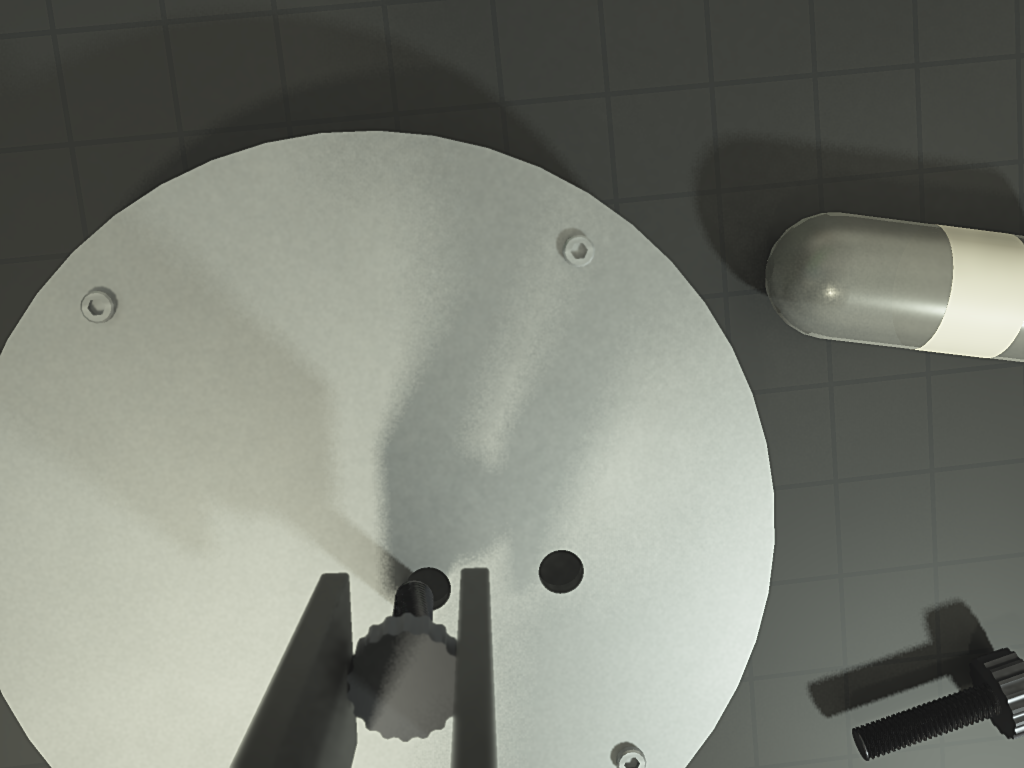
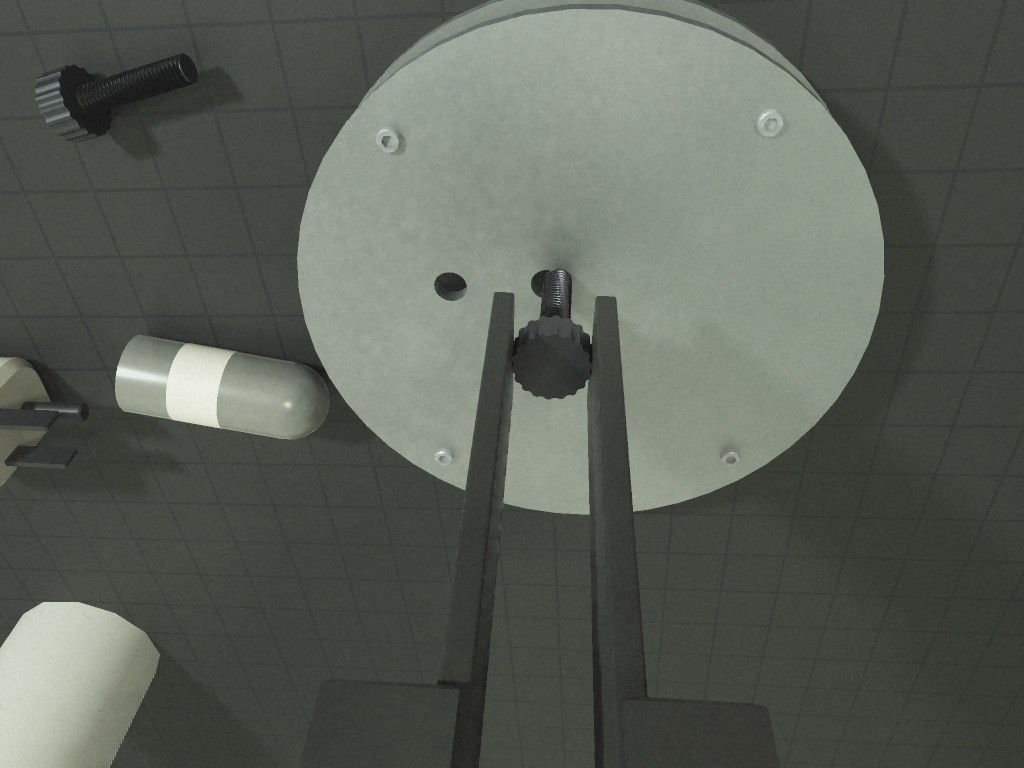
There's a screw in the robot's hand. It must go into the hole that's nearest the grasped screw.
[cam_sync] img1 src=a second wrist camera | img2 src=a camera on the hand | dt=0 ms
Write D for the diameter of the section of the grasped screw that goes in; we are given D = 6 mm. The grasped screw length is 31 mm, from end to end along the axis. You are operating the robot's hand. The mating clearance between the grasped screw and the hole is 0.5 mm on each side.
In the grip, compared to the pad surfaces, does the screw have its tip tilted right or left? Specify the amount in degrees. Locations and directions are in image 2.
Right, 1°
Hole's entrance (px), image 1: (428, 589)
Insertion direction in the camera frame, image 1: [-0.06, -0.14, 0.99]
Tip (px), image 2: (558, 280)
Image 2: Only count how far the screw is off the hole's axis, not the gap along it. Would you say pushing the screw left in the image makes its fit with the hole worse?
No
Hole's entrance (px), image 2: (547, 284)
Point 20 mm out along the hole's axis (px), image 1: (425, 640)
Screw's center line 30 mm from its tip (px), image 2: (551, 365)
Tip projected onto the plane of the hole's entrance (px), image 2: (558, 279)
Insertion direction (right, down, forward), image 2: [0.09, -0.61, 0.79]
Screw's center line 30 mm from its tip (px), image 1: (405, 684)
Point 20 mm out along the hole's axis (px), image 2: (541, 338)
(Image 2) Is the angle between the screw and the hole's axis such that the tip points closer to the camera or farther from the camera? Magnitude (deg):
0°
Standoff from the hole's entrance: 0.2 mm
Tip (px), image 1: (414, 598)
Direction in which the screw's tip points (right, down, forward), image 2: [0.08, -0.61, 0.79]
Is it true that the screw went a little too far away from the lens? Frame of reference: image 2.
No
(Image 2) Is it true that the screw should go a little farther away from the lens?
Yes
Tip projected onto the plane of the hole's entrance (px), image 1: (414, 597)
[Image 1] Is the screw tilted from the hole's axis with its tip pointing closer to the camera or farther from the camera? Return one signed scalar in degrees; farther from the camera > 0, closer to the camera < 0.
0
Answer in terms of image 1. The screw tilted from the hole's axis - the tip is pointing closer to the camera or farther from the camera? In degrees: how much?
0°
